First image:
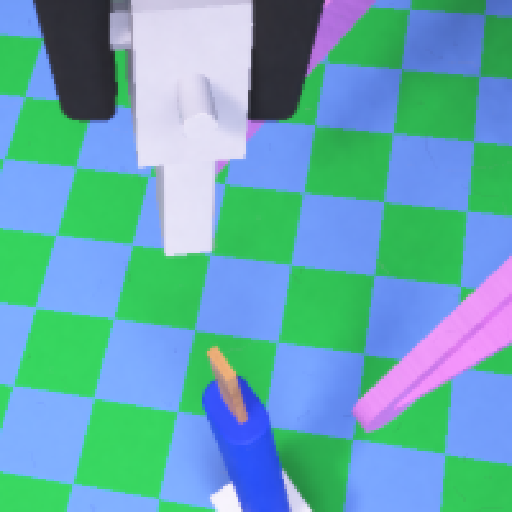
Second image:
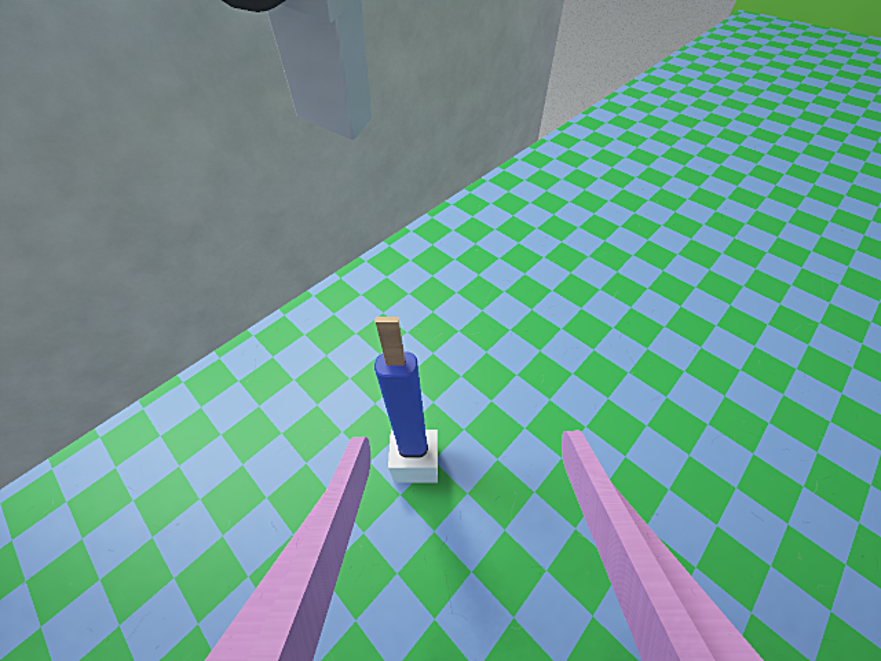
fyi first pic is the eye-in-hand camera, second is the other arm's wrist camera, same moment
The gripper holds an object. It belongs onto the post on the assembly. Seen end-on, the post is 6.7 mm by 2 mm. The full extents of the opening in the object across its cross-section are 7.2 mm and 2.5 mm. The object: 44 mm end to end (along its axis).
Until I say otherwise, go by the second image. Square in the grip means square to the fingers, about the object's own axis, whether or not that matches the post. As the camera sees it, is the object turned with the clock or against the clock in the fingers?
against
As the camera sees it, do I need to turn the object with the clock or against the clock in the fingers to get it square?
with
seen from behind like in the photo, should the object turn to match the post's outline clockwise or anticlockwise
anticlockwise
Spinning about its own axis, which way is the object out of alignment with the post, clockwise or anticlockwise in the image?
It's out clockwise.
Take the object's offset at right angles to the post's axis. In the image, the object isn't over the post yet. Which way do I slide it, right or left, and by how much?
Right, 2 mm
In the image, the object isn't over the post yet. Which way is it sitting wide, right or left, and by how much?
Left, 2 mm
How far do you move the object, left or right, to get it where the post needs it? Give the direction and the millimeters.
2 mm right
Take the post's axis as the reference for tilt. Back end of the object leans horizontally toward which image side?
Right
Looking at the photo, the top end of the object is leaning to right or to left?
right
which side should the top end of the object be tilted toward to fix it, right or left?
left
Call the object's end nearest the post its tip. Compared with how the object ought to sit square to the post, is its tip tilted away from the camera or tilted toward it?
Away from the camera
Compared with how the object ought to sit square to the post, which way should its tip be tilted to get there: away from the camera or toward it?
Toward it
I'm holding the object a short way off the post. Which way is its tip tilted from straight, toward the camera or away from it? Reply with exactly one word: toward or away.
away
